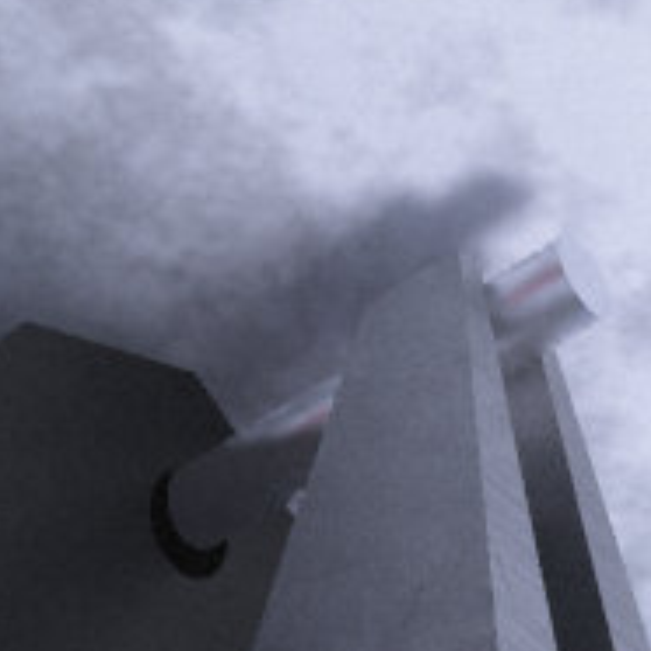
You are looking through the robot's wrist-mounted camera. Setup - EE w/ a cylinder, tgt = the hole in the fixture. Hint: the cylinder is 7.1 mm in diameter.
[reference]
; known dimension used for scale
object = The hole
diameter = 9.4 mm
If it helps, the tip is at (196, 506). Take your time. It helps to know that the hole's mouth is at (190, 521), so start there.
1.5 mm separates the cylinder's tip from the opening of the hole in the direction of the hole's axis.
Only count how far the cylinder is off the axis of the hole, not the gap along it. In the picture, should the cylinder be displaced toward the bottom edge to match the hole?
Yes

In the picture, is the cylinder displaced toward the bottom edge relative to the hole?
No

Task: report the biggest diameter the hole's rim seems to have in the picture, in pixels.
115

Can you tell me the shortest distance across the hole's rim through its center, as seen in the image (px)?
73

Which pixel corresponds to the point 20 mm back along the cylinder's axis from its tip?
(369, 404)

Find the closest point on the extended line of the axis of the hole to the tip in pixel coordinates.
(202, 514)

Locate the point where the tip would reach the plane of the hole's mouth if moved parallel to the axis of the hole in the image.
(184, 514)

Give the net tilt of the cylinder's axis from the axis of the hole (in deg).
0
